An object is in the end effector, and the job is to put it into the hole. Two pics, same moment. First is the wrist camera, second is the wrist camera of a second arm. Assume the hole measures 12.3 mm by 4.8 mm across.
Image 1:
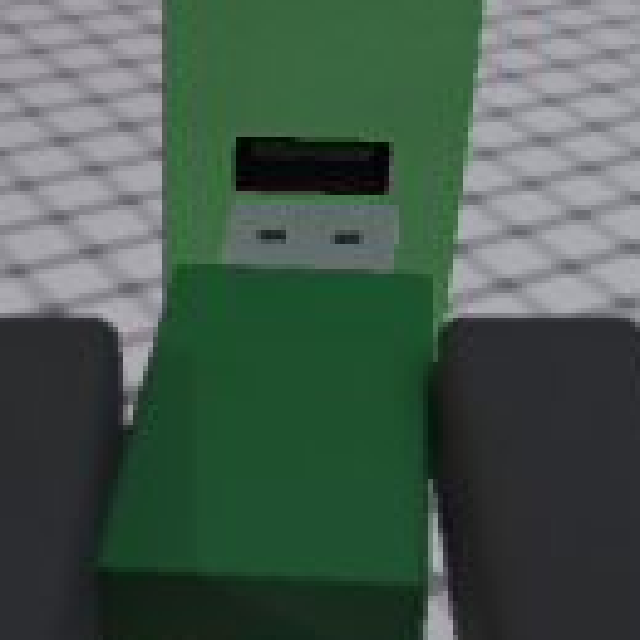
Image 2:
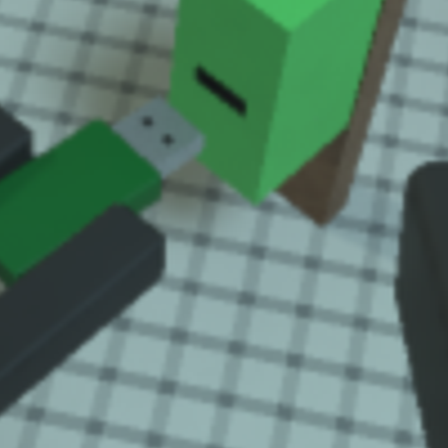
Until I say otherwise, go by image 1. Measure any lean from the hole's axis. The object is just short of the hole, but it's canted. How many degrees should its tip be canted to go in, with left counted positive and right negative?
+5°
